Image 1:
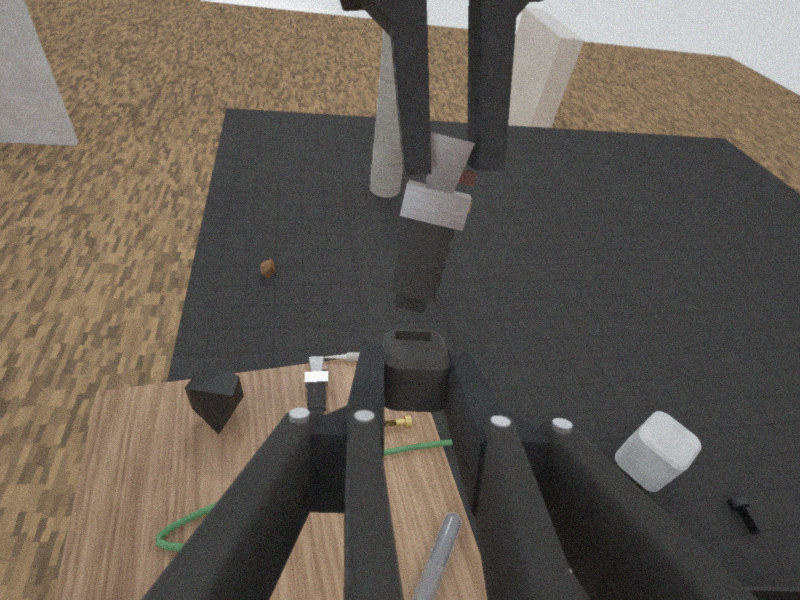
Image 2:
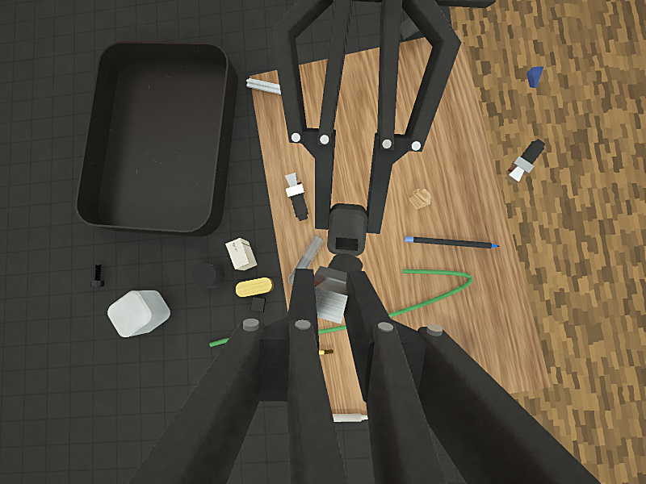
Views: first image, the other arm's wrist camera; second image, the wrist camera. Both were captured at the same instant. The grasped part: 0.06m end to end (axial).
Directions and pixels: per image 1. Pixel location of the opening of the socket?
(413, 335)

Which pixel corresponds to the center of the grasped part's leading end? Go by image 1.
(409, 307)

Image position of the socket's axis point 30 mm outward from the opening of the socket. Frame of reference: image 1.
(421, 255)

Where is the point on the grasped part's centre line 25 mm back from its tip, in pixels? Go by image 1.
(426, 242)

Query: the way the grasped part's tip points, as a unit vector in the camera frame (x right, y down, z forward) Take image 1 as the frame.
[-0.22, 0.91, 0.36]

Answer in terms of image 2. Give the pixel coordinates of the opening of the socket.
(346, 244)

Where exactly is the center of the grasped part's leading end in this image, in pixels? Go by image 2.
(349, 259)

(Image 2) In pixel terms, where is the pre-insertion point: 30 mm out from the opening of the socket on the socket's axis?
(346, 262)

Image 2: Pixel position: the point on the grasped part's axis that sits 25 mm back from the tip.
(341, 275)

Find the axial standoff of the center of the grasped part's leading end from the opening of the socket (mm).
8.1 mm

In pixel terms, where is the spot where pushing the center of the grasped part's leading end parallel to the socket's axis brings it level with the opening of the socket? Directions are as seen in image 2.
(348, 254)

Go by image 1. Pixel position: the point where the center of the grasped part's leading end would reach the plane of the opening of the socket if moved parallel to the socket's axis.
(407, 328)

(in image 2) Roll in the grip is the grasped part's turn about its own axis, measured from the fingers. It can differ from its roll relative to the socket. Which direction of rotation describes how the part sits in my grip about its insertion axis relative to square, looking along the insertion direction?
Clockwise

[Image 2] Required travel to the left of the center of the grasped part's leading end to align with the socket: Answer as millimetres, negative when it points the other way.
1.2

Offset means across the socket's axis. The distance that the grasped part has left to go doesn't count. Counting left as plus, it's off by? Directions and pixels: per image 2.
-1.2 mm

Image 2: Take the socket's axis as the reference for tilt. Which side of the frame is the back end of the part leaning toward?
Left

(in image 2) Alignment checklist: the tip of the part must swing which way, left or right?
left

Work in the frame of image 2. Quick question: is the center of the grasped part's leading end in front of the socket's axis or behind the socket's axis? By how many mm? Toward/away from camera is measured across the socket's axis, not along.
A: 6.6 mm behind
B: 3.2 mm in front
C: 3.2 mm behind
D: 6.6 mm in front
A

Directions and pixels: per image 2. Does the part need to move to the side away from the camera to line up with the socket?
No

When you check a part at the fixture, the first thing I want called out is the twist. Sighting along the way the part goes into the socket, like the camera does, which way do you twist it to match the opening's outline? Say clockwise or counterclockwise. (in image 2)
counterclockwise

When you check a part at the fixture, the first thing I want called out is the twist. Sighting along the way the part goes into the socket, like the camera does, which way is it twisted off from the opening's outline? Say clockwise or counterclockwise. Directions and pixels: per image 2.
clockwise

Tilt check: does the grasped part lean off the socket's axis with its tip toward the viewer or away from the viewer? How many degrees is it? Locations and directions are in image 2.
away, 1 degree

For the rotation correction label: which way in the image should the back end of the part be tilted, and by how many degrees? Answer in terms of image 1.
Left, 9°
